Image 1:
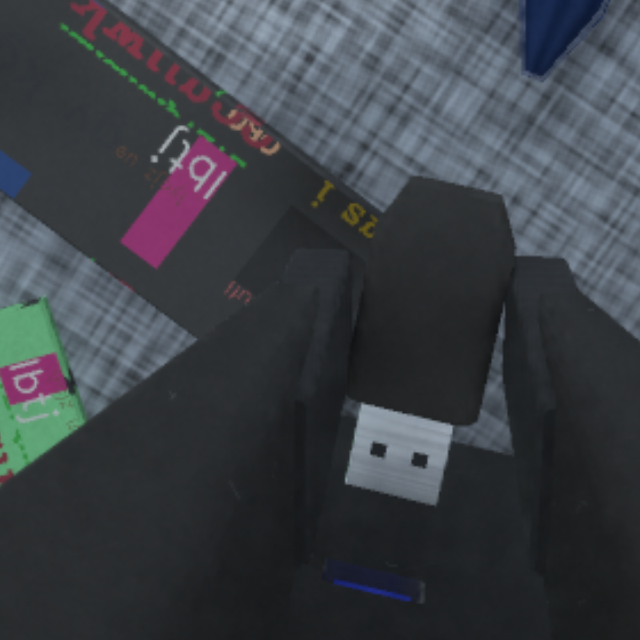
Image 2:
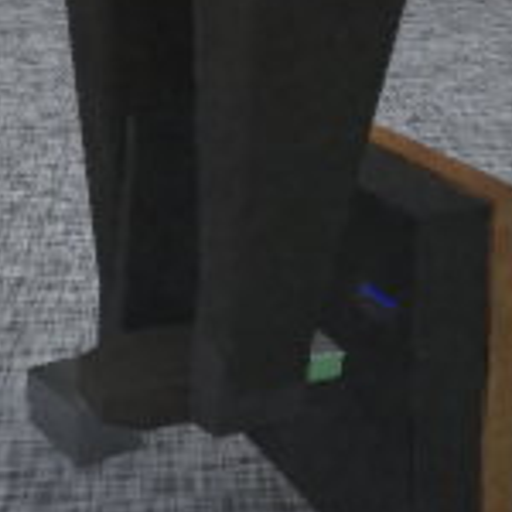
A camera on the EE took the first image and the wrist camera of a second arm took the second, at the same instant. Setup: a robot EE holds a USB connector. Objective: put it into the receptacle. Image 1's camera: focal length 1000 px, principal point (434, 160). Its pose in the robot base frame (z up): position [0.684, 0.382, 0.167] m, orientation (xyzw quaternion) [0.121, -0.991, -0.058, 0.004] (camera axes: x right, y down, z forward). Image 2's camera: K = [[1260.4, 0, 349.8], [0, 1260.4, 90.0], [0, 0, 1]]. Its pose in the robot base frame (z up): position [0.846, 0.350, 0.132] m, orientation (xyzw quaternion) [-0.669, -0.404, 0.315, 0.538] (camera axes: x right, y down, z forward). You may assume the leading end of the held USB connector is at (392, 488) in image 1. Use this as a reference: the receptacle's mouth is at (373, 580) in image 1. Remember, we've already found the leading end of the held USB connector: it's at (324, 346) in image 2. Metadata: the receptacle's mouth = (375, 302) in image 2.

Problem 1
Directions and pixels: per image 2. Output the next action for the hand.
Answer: Swing the USB connector's tail end 3° to the far side, pivoting on its leading end. Roll it 5° counterclockwise, as seen from its tail end. Move the USB connector 5.3 mm toward the top of the picture and 2.4 mm to the near side. Then push it straight in.
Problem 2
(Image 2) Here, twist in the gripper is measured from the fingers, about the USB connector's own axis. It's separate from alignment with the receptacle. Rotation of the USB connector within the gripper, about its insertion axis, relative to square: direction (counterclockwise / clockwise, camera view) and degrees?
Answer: clockwise, 6°
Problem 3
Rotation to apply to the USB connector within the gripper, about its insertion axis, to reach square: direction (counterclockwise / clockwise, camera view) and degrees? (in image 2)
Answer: counterclockwise, 6°
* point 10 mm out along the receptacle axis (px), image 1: (392, 505)
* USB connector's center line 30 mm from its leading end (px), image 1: (440, 265)
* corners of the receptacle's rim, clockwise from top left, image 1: (325, 557), (424, 581), (423, 604), (320, 580)
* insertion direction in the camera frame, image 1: [-0.24, 0.96, 0.11]
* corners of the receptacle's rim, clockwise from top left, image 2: (356, 275), (394, 301), (394, 331), (356, 304)
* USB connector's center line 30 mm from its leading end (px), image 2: (152, 377)
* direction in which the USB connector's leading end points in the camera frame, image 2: [0.86, -0.05, 0.51]
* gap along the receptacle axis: 9.5 mm
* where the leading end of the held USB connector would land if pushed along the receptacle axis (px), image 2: (374, 336)
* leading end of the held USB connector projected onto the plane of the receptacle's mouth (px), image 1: (375, 556)
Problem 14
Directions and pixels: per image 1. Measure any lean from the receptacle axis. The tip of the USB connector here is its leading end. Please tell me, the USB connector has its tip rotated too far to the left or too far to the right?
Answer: Too far to the right.
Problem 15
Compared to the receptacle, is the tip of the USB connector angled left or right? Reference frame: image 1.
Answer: Right.
